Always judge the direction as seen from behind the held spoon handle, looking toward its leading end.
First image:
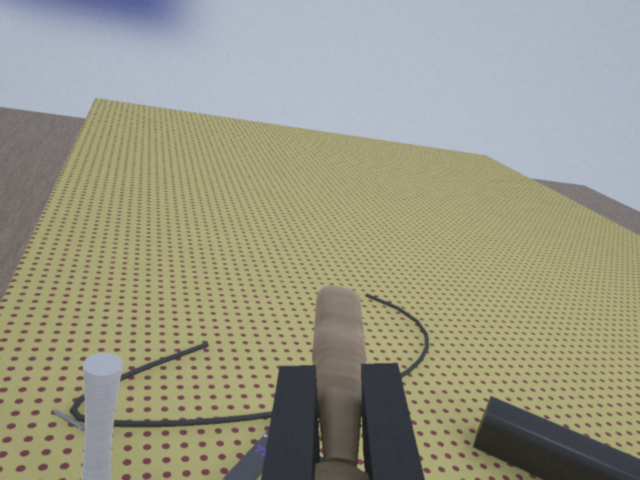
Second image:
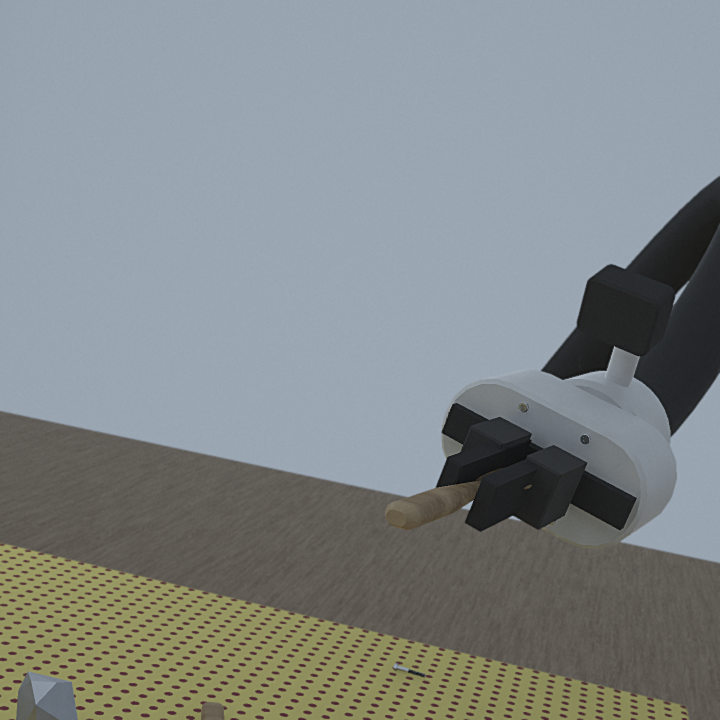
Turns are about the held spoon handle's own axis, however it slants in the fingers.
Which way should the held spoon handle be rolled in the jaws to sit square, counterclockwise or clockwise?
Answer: Counterclockwise
